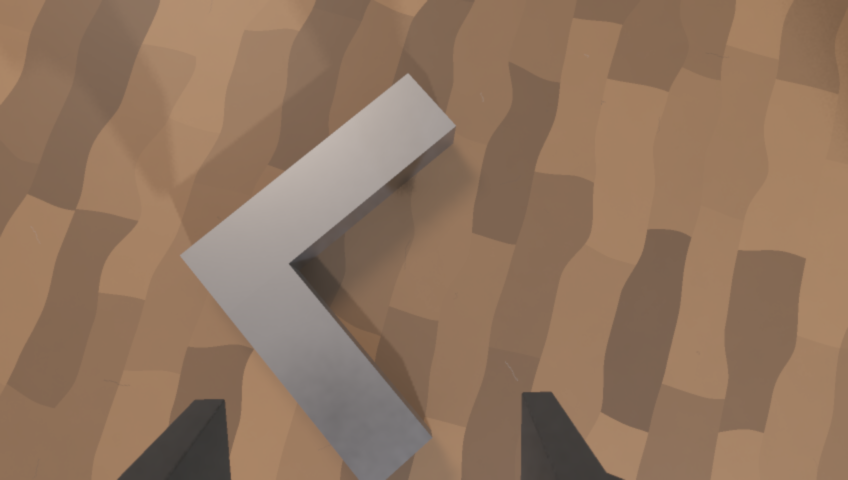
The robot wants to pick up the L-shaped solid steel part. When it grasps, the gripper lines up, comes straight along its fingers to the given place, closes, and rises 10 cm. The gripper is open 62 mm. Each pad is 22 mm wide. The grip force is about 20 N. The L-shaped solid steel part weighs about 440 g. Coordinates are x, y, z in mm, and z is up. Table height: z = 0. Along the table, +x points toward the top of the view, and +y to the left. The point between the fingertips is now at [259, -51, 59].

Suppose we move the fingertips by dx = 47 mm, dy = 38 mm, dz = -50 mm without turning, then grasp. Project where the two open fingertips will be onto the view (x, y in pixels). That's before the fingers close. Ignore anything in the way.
[163, 262] and [367, 258]

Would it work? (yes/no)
yes
